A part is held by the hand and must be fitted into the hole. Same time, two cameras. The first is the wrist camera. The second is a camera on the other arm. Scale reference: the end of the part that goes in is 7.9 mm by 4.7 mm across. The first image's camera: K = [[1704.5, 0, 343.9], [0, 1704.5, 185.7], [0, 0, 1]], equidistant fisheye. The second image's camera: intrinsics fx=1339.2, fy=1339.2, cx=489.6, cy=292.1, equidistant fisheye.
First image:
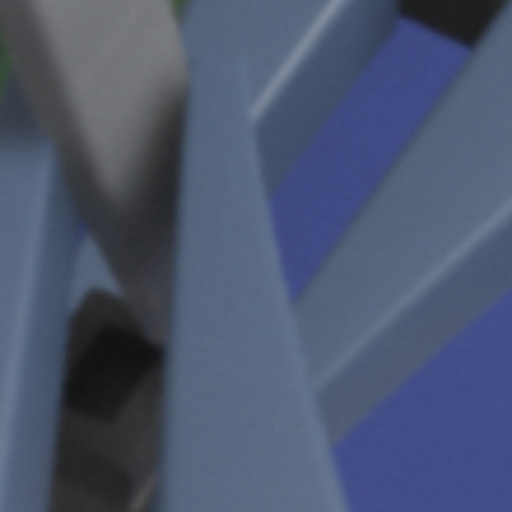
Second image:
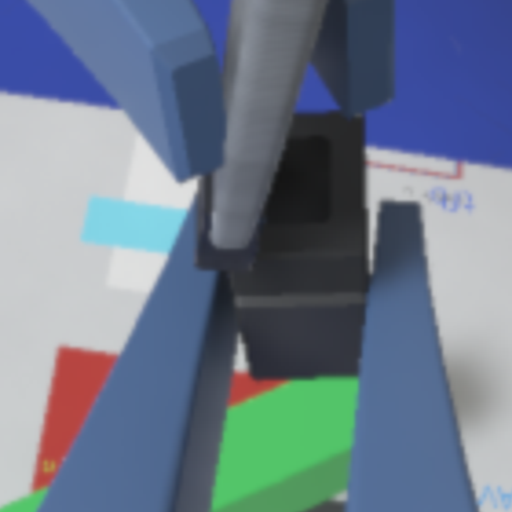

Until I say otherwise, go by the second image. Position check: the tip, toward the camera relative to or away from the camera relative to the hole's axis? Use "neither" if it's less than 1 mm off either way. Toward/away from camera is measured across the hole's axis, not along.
Toward
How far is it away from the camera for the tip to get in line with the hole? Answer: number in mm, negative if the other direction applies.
5.0
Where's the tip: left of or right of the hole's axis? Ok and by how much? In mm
6.6 mm left
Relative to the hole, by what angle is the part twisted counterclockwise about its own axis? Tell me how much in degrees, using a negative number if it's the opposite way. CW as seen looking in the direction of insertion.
0.9
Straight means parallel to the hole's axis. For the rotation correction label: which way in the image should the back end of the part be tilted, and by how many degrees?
Left, 12.0°
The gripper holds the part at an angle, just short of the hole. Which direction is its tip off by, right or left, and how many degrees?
Left, 12.0 degrees
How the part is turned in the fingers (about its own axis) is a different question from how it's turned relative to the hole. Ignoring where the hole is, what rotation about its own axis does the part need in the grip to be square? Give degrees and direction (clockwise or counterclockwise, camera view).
24.0° counterclockwise
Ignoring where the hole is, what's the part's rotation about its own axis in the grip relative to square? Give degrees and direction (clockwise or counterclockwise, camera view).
24.0° clockwise
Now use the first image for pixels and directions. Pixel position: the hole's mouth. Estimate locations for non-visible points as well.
x=107, y=372
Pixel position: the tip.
x=201, y=338
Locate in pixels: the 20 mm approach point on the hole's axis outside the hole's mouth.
x=86, y=227
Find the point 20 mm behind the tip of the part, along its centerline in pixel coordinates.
x=143, y=172
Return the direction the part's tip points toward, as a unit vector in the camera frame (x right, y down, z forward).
[0.16, 0.69, 0.71]
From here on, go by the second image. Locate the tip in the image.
x=223, y=231
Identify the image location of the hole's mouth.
x=296, y=179
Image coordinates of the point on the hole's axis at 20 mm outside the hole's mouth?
x=282, y=18
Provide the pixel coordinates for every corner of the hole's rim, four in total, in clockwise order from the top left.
x=263, y=137, x=330, y=135, x=331, y=223, x=261, y=225
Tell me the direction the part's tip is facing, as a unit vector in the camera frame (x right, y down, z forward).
[-0.27, 0.50, 0.82]
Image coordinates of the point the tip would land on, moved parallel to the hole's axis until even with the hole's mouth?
x=225, y=240
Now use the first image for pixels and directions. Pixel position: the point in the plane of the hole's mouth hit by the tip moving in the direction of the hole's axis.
x=202, y=347
